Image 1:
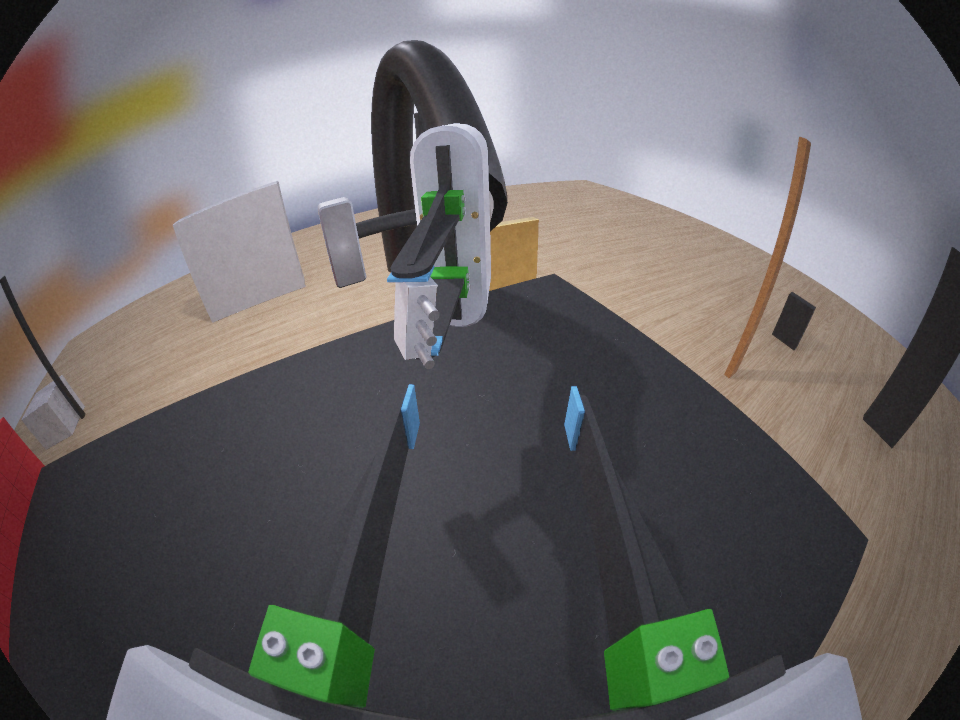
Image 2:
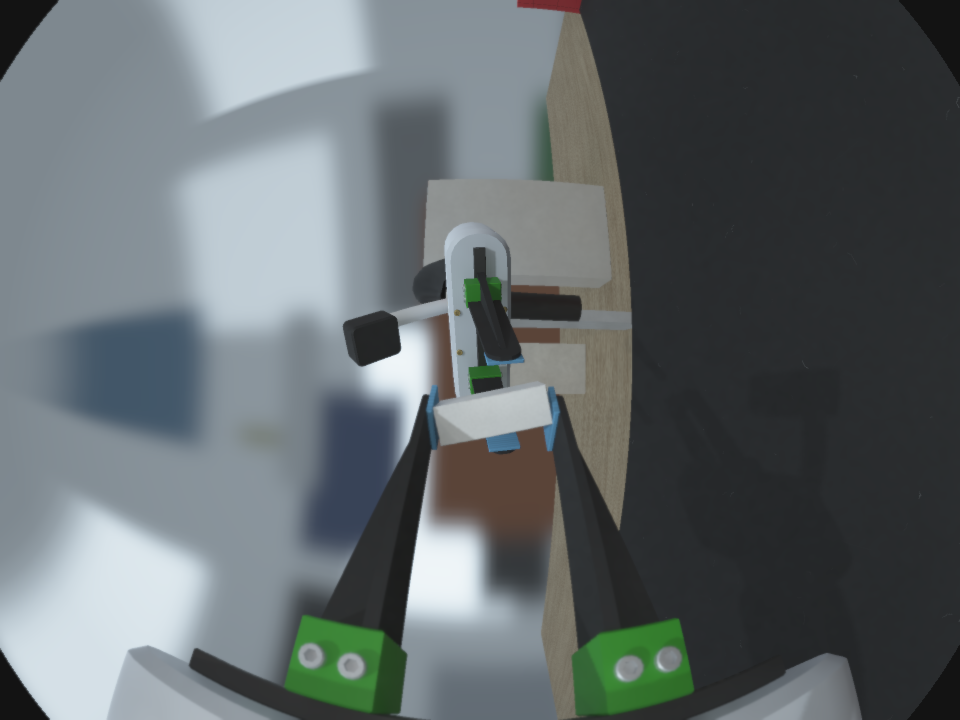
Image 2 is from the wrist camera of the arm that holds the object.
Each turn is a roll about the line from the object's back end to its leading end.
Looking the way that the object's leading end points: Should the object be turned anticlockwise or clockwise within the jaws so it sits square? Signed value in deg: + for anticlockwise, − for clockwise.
-12
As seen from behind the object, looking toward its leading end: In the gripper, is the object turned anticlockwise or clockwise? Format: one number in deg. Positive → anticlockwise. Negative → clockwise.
12
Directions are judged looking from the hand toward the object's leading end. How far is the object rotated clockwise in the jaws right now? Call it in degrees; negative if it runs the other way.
-12
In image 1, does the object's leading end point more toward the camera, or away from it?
Toward
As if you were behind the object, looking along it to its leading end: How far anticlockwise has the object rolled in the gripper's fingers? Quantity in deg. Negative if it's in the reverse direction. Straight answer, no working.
12
